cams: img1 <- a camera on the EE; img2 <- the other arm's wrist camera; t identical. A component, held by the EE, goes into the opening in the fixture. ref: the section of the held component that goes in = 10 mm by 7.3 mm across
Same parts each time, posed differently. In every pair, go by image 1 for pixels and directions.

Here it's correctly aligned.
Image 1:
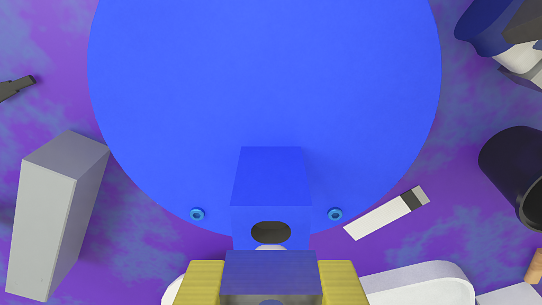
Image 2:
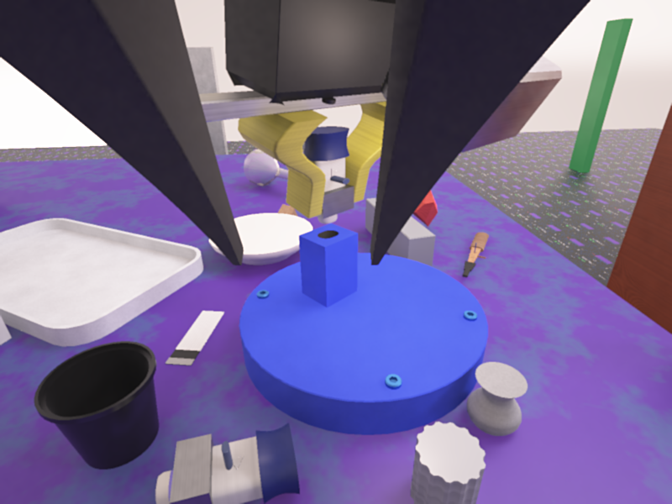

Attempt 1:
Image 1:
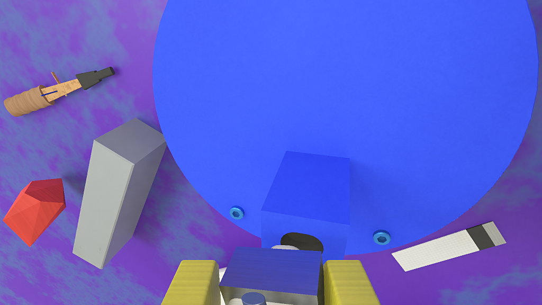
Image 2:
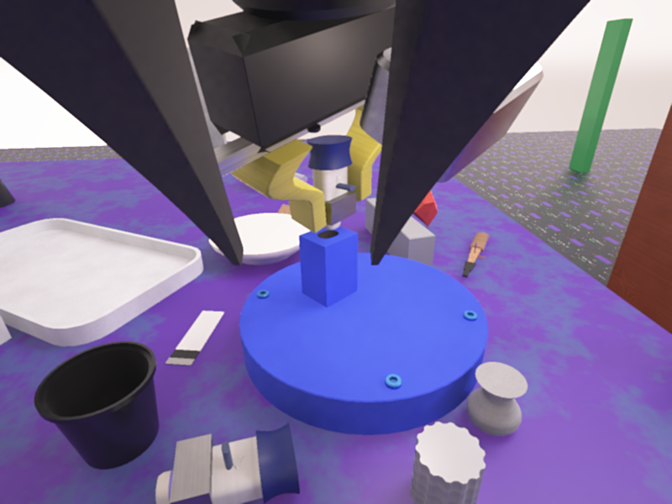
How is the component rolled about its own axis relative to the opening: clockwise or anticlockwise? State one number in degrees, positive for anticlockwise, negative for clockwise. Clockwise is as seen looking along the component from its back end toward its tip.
10
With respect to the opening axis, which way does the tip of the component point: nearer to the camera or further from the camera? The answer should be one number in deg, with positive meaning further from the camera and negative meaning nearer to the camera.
1
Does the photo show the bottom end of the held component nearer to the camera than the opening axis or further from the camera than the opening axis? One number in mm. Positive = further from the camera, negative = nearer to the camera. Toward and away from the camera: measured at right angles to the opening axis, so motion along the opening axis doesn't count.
1.6
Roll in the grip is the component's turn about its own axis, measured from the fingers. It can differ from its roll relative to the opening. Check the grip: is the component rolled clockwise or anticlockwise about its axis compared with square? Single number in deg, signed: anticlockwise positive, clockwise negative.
9
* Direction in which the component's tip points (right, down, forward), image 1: [0.23, -0.45, 0.86]

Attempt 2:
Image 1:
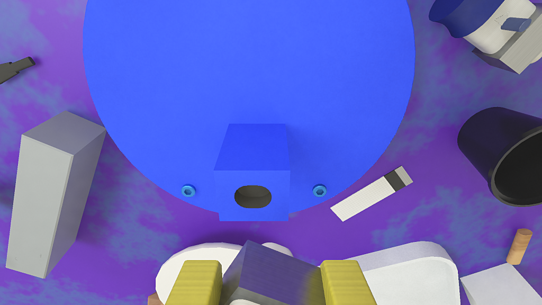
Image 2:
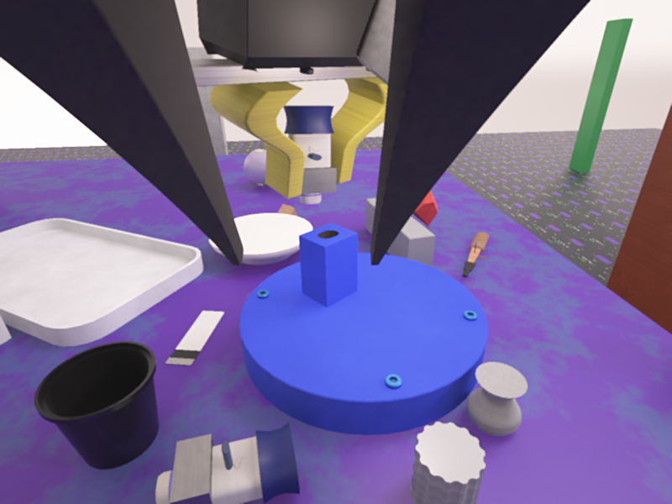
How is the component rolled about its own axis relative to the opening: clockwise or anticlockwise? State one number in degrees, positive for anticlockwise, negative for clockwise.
-26
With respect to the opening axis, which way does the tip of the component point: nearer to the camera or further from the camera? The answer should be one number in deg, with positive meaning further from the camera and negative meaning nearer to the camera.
-4
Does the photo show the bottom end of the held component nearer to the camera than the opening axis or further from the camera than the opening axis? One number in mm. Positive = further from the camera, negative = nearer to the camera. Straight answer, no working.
4.1
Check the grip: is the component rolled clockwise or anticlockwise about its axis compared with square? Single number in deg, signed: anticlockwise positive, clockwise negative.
-26
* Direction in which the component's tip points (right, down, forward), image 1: [0.09, -0.55, 0.83]

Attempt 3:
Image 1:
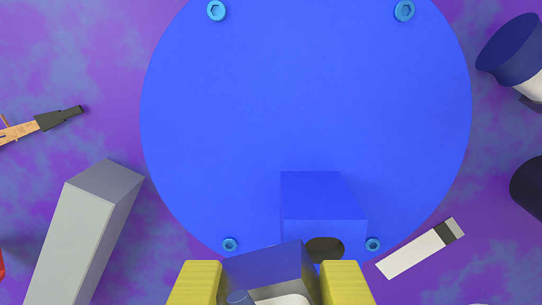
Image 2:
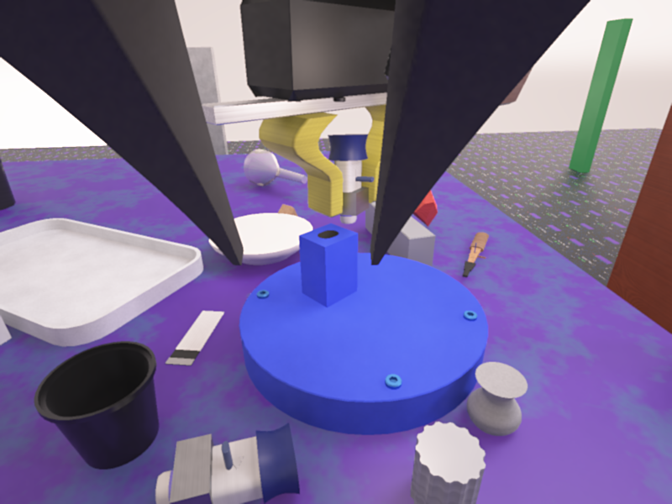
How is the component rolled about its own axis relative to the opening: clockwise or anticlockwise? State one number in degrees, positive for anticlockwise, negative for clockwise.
23
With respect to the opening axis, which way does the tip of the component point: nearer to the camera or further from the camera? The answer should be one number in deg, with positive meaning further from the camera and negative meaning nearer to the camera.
-5
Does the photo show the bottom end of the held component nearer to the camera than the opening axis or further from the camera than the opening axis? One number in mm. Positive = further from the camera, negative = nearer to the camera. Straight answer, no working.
-3.1
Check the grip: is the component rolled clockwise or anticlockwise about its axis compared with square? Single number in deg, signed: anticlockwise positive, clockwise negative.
23
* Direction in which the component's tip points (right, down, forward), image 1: [0.10, -0.41, 0.91]

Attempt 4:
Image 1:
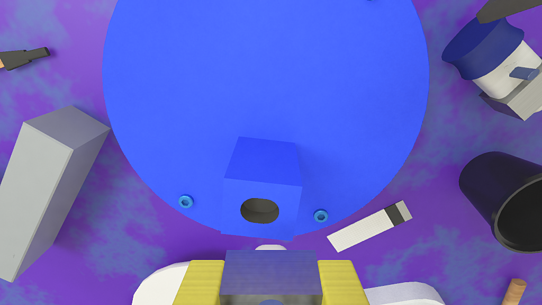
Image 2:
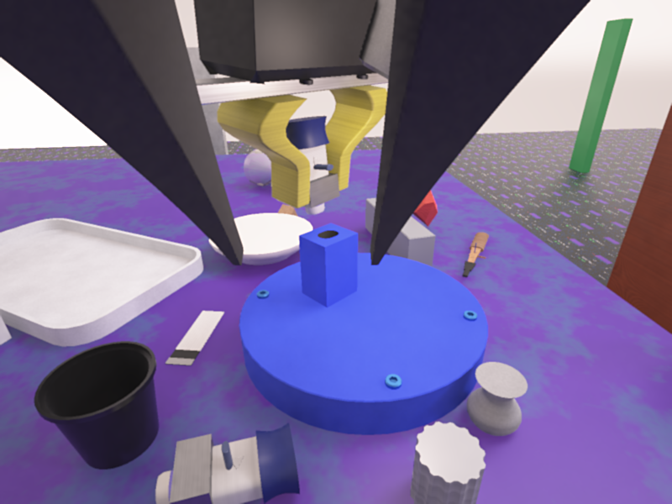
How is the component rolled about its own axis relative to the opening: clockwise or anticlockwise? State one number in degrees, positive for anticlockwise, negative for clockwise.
7
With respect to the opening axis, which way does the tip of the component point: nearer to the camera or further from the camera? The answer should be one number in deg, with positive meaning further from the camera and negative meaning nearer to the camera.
-6
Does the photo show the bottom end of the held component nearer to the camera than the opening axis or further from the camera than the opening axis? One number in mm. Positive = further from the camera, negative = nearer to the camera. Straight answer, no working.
4.5
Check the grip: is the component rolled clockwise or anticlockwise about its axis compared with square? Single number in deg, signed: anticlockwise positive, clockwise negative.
0
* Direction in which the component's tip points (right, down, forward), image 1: [0.00, -0.49, 0.87]

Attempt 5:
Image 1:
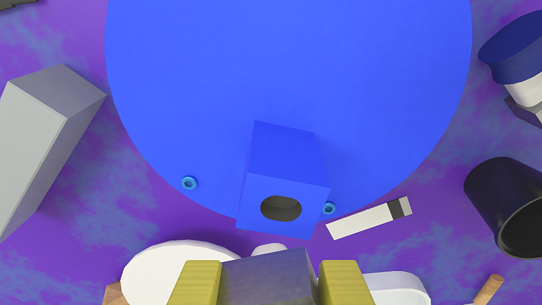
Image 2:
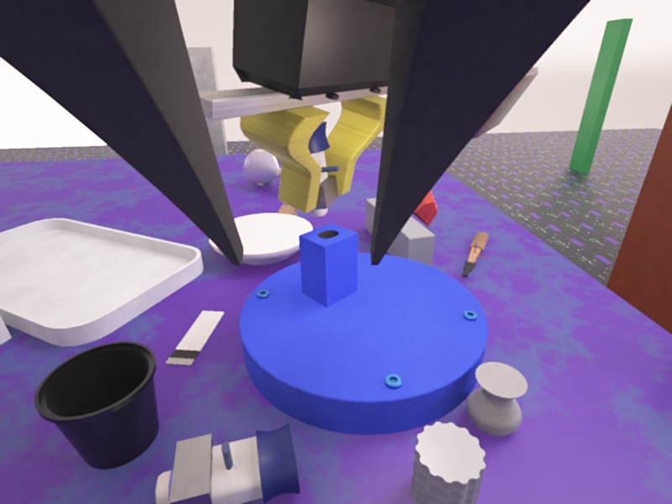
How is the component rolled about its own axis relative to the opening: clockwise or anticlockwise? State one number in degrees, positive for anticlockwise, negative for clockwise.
29
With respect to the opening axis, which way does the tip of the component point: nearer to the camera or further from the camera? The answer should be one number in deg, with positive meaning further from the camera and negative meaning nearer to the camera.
-7
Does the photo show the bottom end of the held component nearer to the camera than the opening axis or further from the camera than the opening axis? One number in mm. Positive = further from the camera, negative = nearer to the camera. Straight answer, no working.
6.6
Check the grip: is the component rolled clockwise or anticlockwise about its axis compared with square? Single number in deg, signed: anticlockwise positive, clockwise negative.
16
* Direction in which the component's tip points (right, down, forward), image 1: [-0.02, -0.59, 0.80]
